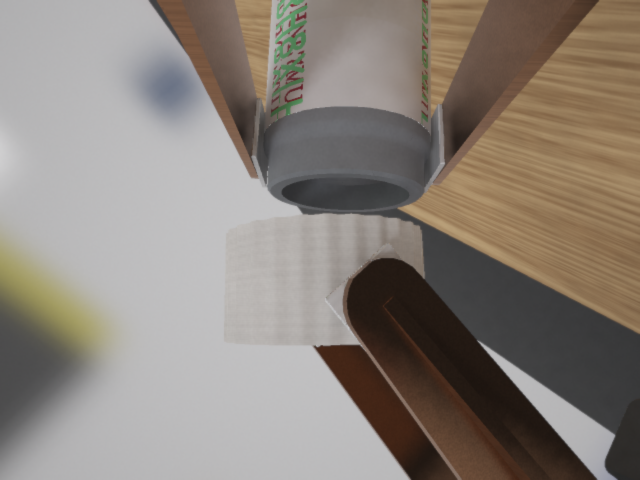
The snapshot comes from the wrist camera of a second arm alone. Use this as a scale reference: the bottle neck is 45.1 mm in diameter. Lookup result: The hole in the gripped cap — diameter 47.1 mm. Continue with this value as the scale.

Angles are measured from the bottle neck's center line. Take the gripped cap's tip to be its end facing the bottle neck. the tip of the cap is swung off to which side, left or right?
left
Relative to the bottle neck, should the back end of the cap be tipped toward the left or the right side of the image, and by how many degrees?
Toward the left side, 3 degrees
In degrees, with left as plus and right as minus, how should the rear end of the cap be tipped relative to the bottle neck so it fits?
+3°
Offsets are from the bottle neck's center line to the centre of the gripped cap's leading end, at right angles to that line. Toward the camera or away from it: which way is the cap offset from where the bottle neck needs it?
Toward
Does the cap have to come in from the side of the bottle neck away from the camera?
No
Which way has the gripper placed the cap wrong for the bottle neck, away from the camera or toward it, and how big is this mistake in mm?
Toward the camera, 9 mm.
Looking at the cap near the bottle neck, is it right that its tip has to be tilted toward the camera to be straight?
Yes
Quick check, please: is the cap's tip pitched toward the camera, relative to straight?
No
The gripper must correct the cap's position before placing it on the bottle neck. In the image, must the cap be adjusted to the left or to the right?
To the right
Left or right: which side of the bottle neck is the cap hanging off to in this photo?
left
